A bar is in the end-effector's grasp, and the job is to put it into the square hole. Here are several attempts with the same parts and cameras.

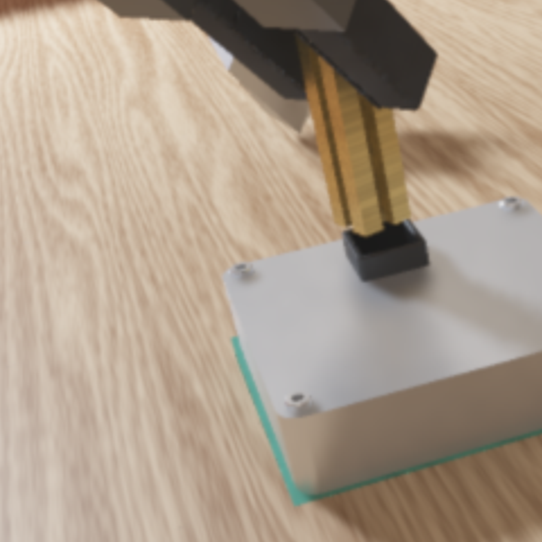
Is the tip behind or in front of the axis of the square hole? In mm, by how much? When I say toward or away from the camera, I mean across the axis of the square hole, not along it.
Behind, 1.7 mm

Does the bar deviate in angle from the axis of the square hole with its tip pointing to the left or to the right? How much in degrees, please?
Right, 1°

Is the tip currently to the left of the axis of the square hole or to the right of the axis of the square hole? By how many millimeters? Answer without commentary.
Left, 2.0 mm

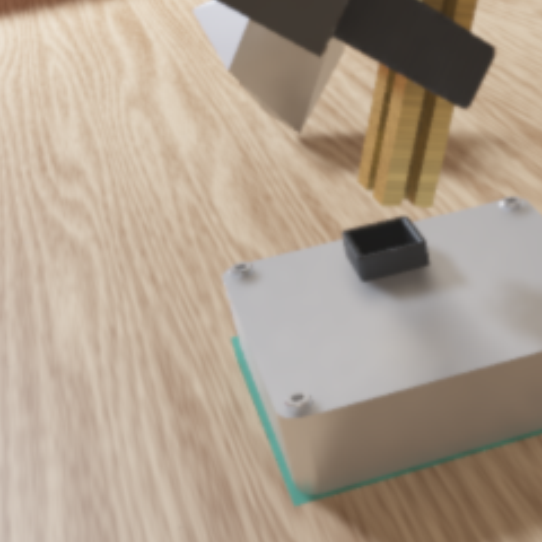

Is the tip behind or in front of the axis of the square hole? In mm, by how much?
Behind, 0.7 mm

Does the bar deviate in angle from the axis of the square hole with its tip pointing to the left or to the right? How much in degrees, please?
Left, 20°

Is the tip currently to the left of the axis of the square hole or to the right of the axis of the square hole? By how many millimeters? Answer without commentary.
Right, 4.8 mm

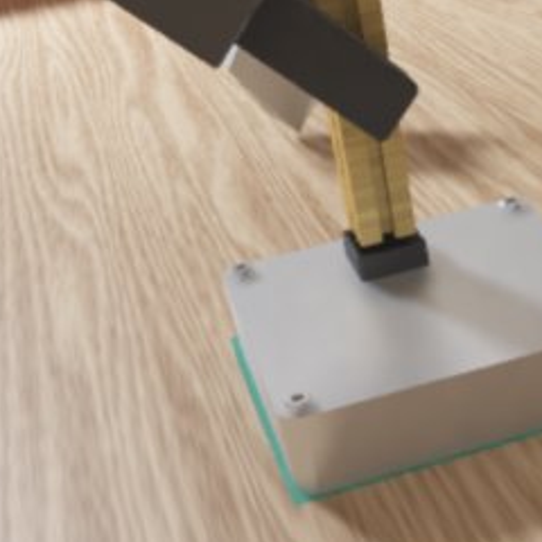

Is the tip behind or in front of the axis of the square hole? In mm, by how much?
0.0 mm

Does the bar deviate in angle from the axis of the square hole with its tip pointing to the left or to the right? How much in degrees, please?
0°

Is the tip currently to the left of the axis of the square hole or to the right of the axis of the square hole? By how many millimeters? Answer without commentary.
0.0 mm

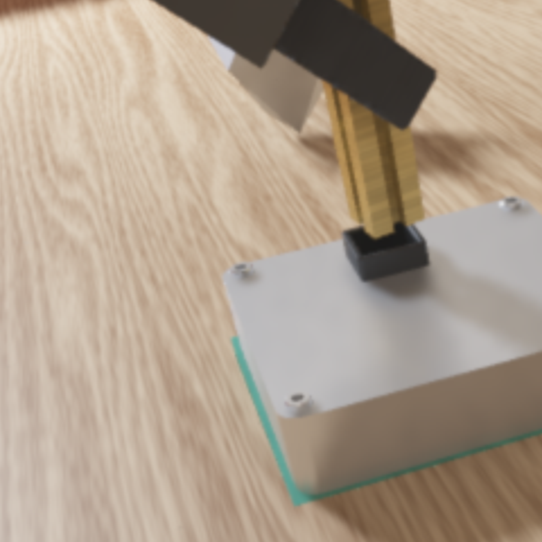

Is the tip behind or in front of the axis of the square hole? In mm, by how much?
In front, 0.7 mm

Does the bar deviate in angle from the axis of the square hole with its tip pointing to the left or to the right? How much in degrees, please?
Right, 1°

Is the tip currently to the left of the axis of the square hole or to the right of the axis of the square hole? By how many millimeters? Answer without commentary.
Right, 1.9 mm

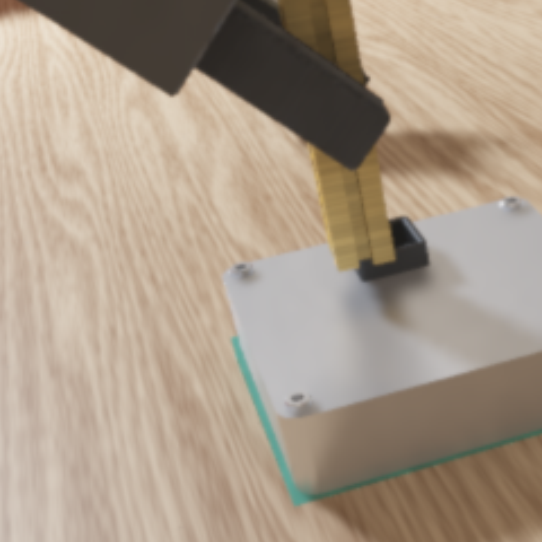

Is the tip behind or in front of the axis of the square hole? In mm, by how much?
In front, 8.6 mm

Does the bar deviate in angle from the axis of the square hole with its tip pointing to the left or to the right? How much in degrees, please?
0°

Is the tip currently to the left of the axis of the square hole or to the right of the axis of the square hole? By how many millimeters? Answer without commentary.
Left, 6.5 mm

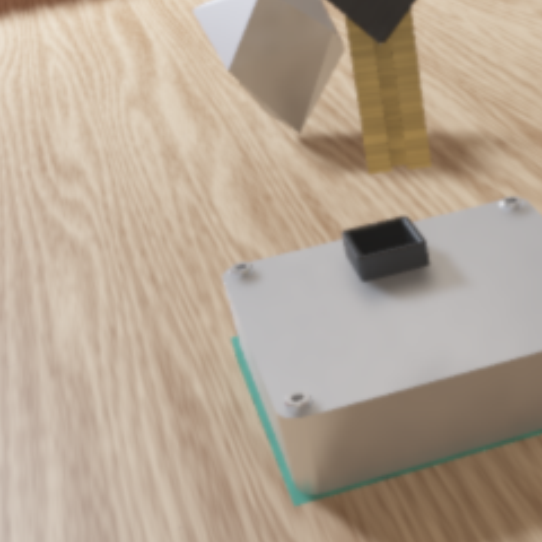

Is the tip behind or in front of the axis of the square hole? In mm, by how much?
In front, 18.7 mm

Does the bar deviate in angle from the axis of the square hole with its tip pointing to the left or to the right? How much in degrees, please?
Left, 1°

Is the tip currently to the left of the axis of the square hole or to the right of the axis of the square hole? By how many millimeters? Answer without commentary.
Right, 7.0 mm

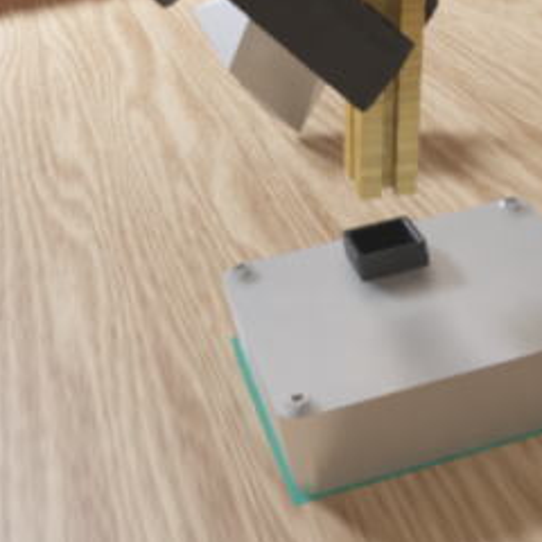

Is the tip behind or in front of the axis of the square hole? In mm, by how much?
Behind, 0.7 mm

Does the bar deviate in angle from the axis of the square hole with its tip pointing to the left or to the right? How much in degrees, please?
Left, 9°

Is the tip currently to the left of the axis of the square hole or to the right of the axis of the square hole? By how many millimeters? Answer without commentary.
Right, 1.7 mm

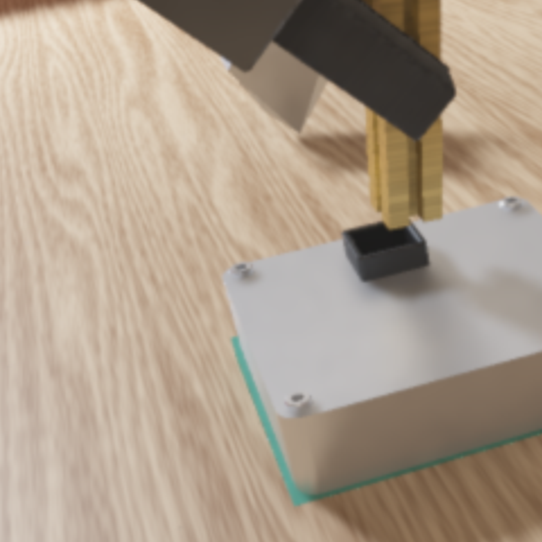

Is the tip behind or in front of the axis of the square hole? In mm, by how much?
Behind, 1.3 mm

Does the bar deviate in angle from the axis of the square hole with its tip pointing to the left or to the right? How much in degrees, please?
Left, 7°

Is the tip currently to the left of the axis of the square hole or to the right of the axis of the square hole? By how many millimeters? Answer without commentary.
Right, 7.2 mm
